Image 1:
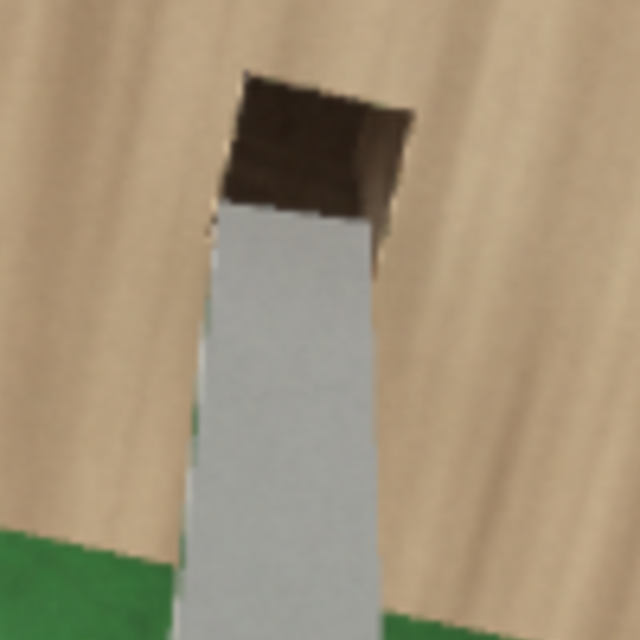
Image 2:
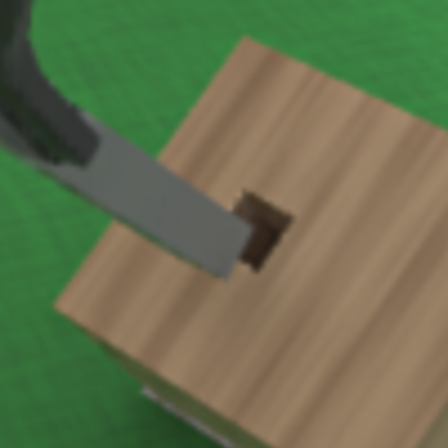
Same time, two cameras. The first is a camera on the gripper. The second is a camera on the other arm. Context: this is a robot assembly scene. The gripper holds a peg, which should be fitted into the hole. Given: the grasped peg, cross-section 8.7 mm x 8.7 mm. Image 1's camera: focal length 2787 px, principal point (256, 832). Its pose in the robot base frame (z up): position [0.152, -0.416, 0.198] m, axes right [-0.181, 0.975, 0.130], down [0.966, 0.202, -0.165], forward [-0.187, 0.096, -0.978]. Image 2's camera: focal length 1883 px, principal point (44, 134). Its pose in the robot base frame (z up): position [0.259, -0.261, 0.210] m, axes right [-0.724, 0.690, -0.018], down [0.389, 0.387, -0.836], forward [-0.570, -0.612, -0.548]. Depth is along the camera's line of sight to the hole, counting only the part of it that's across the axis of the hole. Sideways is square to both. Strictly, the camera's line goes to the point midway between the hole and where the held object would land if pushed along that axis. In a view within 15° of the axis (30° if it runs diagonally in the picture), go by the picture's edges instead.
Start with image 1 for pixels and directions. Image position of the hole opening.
(310, 177)

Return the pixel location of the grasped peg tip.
(283, 283)

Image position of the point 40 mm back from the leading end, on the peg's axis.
(270, 621)

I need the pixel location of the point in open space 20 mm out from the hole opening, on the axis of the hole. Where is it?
(317, 260)

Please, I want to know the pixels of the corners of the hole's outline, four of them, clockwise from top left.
(246, 74), (412, 113), (371, 277), (209, 240)

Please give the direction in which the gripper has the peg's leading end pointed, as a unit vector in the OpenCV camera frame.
[0.02, -0.55, 0.83]

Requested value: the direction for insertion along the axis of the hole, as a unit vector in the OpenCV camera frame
[0.00, -0.43, 0.90]

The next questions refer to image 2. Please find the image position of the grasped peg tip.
(216, 244)

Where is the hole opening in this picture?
(250, 230)

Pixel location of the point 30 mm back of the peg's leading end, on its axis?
(118, 179)

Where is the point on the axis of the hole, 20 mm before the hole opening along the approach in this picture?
(200, 171)

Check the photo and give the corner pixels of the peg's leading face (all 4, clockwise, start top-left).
(206, 207), (253, 227), (227, 281), (180, 260)

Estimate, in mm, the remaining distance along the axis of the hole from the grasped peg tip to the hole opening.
5.0 mm

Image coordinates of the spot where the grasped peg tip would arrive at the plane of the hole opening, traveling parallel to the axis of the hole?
(228, 257)

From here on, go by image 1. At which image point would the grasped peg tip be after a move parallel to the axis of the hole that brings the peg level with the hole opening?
(283, 262)

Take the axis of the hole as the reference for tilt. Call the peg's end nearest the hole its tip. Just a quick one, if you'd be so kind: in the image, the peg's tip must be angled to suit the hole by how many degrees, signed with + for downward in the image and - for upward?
+8°

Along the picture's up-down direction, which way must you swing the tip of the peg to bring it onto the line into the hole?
Downward

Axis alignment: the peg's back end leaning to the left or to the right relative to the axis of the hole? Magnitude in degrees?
left, 1°

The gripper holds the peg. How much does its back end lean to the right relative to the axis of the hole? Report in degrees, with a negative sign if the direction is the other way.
-1

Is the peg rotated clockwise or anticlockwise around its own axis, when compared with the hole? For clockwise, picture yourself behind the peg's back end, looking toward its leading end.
anticlockwise

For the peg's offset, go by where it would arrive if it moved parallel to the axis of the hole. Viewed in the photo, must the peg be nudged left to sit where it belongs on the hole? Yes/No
No

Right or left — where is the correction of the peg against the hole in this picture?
Right

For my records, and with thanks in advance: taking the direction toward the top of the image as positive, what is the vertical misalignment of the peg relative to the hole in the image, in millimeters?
-5.0 mm
